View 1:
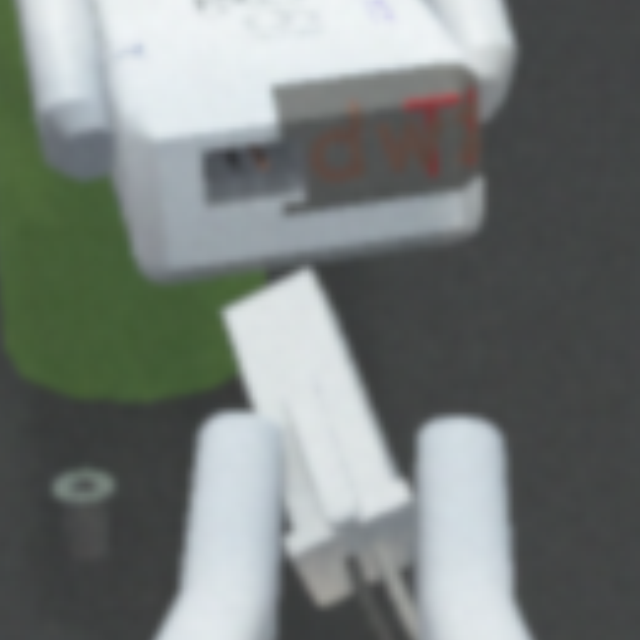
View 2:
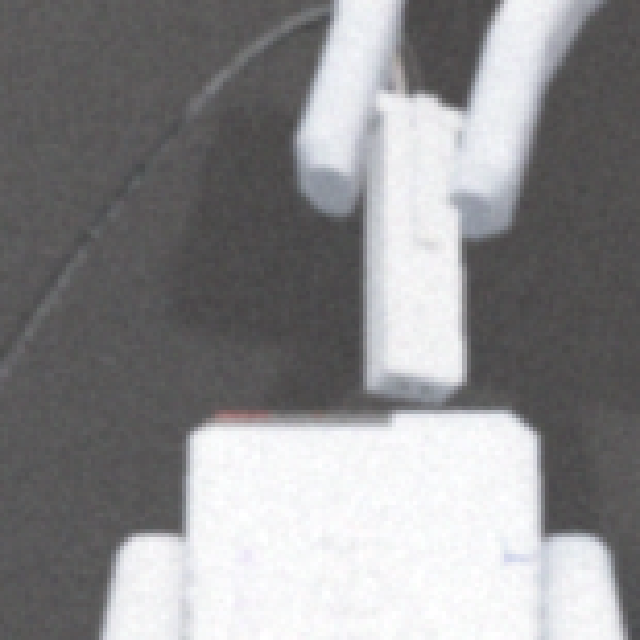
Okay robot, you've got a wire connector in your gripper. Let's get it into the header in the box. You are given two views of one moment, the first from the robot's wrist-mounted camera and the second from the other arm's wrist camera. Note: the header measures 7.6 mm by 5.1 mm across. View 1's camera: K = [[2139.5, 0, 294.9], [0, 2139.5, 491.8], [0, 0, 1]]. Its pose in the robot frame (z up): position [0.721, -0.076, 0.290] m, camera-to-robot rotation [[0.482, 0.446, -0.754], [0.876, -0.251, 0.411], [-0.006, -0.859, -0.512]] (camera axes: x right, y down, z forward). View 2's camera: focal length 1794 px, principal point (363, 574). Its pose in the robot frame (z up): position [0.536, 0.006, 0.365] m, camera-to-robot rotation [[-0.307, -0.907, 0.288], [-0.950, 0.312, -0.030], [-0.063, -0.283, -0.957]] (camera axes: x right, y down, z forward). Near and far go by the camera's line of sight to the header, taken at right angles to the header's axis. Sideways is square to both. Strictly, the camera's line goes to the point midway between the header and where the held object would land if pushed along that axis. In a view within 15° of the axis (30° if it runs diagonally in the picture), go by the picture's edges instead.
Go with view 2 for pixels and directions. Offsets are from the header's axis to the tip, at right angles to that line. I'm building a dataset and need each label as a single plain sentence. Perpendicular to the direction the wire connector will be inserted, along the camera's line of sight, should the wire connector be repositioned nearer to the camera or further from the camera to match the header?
It should be repositioned nearer to the camera.

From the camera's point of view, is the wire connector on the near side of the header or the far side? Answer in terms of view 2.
The far side.

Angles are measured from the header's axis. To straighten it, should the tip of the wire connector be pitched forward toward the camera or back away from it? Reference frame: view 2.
The tip should be pitched back away from the camera.

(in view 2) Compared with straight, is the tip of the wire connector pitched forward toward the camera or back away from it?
The tip is pitched forward toward the camera.

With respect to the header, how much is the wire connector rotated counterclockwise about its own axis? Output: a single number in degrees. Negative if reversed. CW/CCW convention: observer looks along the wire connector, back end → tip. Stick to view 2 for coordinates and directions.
21

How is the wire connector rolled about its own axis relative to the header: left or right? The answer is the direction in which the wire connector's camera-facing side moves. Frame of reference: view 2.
Right

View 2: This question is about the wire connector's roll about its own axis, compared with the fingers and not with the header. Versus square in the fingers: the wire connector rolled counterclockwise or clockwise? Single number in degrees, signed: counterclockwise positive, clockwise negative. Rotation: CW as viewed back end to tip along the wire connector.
24
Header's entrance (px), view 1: (253, 175)
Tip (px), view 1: (278, 309)
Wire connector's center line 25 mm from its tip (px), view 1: (351, 515)
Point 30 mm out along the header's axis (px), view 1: (335, 361)
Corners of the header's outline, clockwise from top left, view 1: (200, 150), (301, 136), (305, 199), (206, 213)
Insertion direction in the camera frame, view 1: [-0.19, -0.52, 0.83]
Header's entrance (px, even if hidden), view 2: (418, 432)
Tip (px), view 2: (415, 388)
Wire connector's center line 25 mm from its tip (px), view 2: (411, 153)
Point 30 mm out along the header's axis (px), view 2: (415, 112)
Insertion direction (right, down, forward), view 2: [0.00, 0.95, -0.30]
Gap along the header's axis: 0.0073 m
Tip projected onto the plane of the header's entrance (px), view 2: (416, 466)
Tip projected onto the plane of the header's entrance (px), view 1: (260, 267)
